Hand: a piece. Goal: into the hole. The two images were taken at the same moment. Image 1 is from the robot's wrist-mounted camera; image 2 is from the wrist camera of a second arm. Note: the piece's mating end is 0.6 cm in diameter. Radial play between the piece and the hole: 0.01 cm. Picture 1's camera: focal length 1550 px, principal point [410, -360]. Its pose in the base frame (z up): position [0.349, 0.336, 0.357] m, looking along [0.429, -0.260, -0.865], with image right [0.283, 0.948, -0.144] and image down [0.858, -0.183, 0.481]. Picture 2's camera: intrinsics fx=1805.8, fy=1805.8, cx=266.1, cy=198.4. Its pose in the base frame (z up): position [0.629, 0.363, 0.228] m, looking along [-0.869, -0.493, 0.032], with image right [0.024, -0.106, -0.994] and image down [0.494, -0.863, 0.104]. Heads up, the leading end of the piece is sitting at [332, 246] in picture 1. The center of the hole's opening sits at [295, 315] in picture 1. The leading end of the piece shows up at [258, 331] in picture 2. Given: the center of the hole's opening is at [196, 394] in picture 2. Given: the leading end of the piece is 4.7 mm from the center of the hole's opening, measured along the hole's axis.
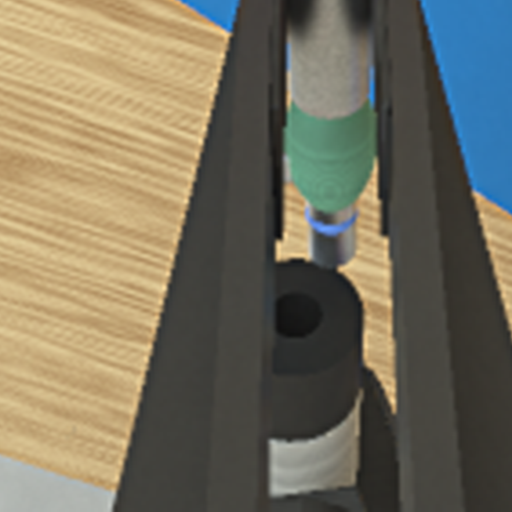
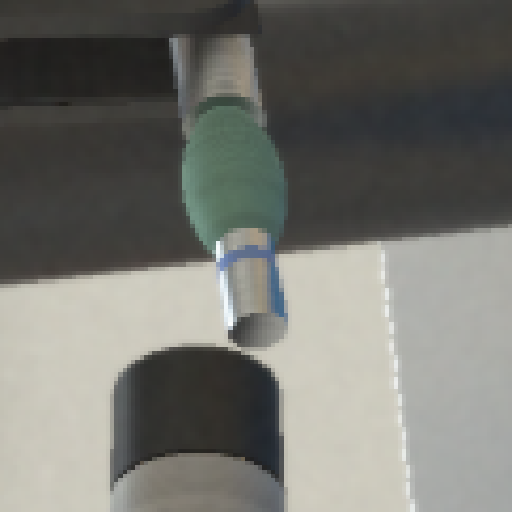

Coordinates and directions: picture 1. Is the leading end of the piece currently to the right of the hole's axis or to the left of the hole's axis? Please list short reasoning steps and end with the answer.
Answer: Tip at [332, 246], hole at [295, 315]
Gap along the axis ≈ 4.7 mm
Pushed straight in, it lands at [331, 274]
Its miss has a component of 34.7 px right
Scale that way ≈ 8.56 px/mm
Offset = 34.7 / 8.56 = 4.1 mm
So: Right

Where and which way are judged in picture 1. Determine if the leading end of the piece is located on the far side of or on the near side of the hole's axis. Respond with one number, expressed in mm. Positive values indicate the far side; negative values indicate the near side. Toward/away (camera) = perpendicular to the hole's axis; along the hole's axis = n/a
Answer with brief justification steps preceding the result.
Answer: Picture 1: tip at [332, 246], hole at [295, 315]
Picture 2: tip at [258, 331], hole at [196, 394]
Let g be the gap along the axis, d the offset away from picture 1's camera, and s the offset to the right in picture 1
s ≈ 4.1 mm
In picture 1 it looks 7.3 mm out along the axis: 0.62 g + 0.78 d - 0.01 s = 7.3
In picture 2 it looks 6.0 mm out along the axis: 0.82 g - 0.03 d + 0.57 s = 6.0
Solving: g = 4.7 mm, d = 5.7 mm
So: 5.7

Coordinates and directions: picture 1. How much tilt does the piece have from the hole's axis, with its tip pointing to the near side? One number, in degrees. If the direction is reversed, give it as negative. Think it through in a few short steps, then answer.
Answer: If it were straight, the piece would be seen about 41° from end-on
It's seen about 35° from end-on
Its tail end leans 41 - 35 = 6° to the near side, so its tip points to the far side
So: -6

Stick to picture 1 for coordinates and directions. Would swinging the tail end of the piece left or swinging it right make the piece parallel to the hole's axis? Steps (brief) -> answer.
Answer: Tip at [332, 246]
30 mm back along its center line: [330, 73]
If it were straight, that would be at [339, 52]
The difference has a component of 8.8 px left
At about 9.33 px/mm, that's 8.8 / 9.33 = 0.9 mm
Its tail end leans asin(0.9 / 30) = 2° that way, so its tip points right
So: Right

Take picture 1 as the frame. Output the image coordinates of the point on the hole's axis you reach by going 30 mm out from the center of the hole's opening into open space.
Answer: [299, 122]

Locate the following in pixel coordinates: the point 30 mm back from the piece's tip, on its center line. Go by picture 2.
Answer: [221, 111]

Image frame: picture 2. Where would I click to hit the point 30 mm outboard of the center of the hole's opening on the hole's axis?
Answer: [196, 162]

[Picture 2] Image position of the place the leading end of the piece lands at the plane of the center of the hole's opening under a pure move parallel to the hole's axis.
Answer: [259, 371]

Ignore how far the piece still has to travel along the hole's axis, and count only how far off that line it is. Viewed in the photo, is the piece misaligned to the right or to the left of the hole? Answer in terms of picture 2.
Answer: Right

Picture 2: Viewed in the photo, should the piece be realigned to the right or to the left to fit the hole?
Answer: Left
